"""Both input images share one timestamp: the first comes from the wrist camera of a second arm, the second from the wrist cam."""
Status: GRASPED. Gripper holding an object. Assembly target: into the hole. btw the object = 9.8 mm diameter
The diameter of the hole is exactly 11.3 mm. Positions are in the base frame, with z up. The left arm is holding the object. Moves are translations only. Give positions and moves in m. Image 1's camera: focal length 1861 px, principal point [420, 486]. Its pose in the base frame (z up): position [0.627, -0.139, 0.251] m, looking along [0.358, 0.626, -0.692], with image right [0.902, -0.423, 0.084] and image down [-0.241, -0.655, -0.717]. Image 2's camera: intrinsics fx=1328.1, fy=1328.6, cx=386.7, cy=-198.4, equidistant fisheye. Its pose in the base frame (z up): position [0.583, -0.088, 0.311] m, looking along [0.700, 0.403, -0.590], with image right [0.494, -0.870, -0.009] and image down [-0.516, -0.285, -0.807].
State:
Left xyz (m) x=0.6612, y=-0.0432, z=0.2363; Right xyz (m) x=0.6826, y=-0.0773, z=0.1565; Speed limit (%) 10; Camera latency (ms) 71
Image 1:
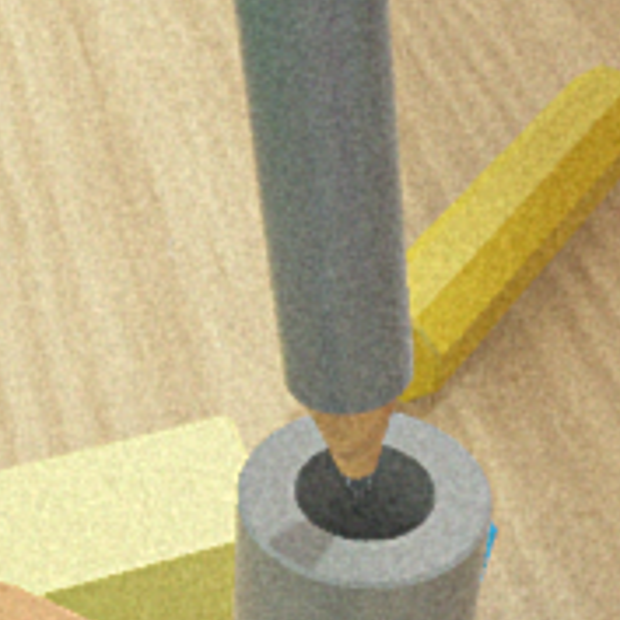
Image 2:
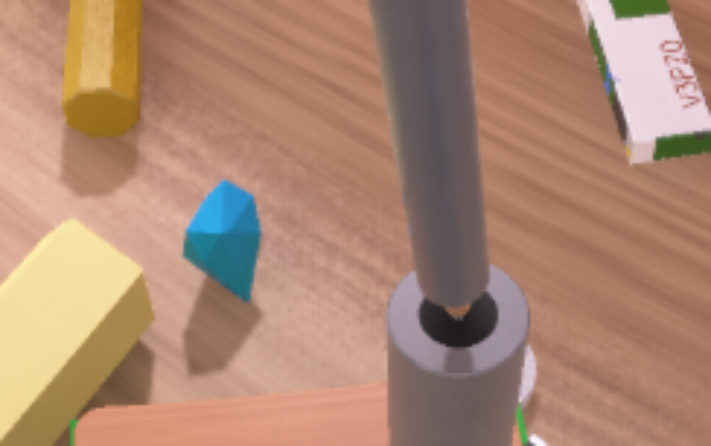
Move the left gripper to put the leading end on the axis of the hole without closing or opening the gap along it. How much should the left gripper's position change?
x=0.0006, y=0.0004, z=0.0000
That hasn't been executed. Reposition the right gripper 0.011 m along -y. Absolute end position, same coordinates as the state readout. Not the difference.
x=0.6826, y=-0.0883, z=0.1565
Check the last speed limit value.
10%
